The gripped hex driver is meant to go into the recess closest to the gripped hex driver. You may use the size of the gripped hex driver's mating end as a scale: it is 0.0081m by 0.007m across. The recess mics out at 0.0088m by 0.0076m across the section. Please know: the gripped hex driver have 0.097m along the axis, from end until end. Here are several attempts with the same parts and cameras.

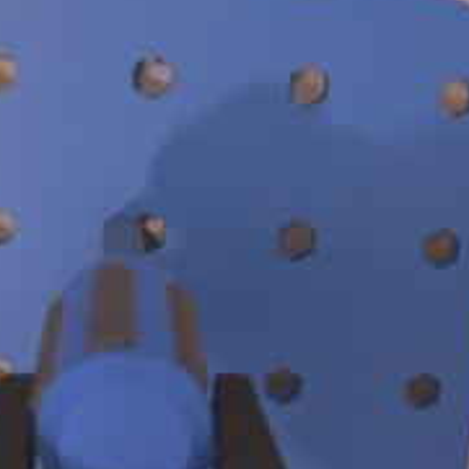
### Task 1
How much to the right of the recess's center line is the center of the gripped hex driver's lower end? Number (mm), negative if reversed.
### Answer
-4.5

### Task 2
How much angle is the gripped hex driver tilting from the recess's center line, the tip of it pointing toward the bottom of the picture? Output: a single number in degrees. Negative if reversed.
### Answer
-2

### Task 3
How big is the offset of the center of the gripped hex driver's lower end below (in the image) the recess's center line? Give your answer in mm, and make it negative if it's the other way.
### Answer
-0.7
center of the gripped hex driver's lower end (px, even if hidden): (122, 230)
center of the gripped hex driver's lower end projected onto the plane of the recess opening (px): (122, 230)
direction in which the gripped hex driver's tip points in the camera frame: [0.00, -0.35, 0.94]

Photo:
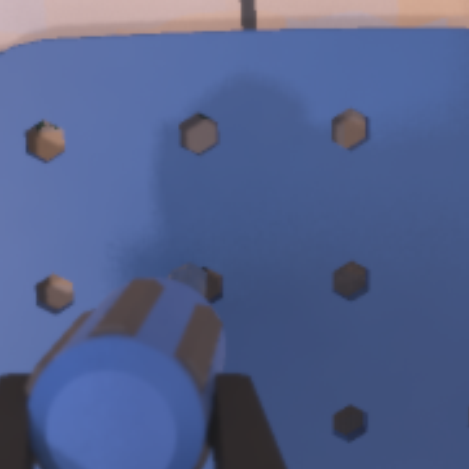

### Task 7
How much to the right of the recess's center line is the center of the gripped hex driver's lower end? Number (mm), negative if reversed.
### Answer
-3.2

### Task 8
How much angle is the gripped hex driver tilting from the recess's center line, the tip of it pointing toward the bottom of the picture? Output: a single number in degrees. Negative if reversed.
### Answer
3

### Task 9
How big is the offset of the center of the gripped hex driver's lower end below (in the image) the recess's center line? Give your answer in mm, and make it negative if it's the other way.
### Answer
-2.0
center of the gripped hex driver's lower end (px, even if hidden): (189, 281)
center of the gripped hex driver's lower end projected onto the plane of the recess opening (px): (188, 277)
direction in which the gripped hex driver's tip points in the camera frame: [0.15, -0.23, 0.96]

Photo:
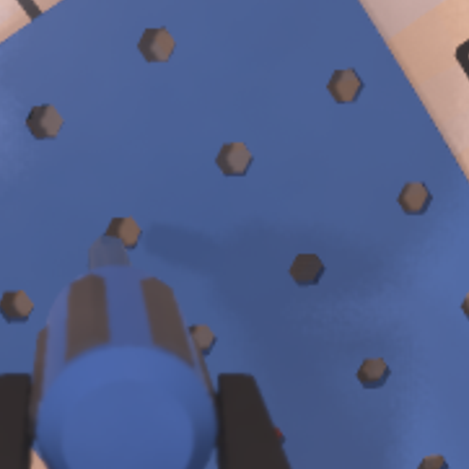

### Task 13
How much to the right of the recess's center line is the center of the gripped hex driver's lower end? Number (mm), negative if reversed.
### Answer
-3.6

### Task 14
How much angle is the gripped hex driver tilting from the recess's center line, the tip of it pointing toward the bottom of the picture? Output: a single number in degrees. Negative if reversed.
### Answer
0

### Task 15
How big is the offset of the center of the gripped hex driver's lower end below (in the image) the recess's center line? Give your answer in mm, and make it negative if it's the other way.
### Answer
-3.3
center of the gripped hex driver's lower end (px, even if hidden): (107, 253)
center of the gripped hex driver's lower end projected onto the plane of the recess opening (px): (107, 219)
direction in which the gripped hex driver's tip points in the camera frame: [-0.04, -0.30, 0.95]

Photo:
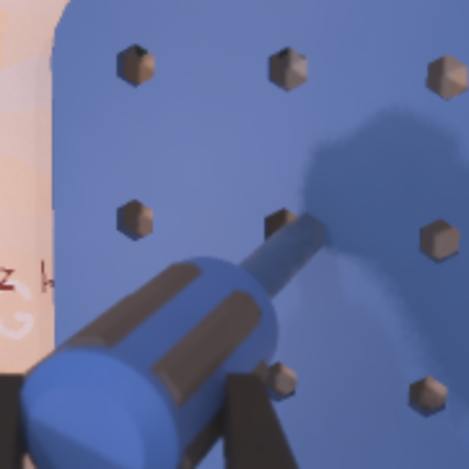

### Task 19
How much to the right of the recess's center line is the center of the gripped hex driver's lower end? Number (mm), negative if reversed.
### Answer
4.8

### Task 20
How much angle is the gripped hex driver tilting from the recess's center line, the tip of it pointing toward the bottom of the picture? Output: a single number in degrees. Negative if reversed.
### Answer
-5

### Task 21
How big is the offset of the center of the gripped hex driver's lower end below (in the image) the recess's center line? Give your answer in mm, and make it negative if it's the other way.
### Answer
0.0
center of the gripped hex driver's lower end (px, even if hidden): (307, 232)
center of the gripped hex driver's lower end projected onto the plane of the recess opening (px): (308, 231)
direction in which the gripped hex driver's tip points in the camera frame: [0.41, -0.34, 0.85]
